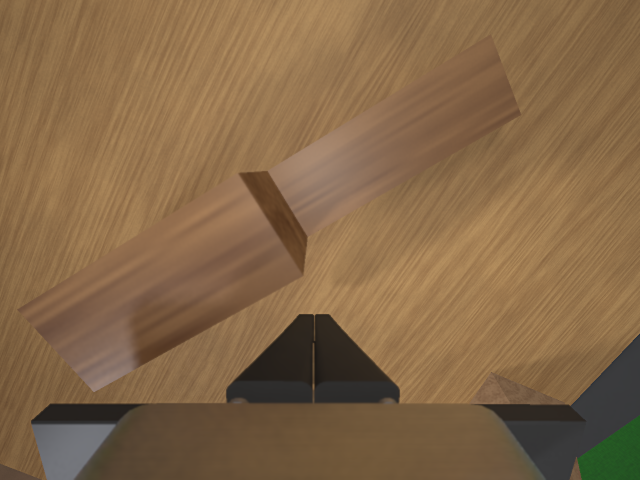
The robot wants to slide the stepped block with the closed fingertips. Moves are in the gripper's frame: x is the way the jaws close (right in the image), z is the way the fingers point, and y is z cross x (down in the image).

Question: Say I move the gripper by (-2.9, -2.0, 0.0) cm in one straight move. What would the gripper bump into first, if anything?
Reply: The stepped block
